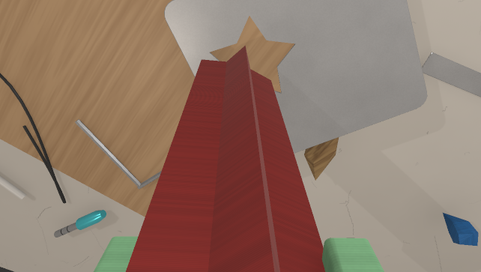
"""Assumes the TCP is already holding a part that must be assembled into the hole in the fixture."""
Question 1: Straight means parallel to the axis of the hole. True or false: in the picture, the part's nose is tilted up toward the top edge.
True
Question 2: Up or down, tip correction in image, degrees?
Down 6°
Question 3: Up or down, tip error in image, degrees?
Up 6°
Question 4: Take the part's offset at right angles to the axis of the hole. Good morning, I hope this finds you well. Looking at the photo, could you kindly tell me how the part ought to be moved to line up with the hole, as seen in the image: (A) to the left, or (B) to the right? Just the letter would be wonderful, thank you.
B
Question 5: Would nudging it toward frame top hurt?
No
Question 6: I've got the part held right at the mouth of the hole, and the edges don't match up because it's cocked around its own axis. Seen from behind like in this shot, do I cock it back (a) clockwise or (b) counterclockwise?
b
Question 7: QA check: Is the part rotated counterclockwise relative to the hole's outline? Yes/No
No
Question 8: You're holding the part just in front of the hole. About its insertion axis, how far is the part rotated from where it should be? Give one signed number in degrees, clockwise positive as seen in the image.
+24°
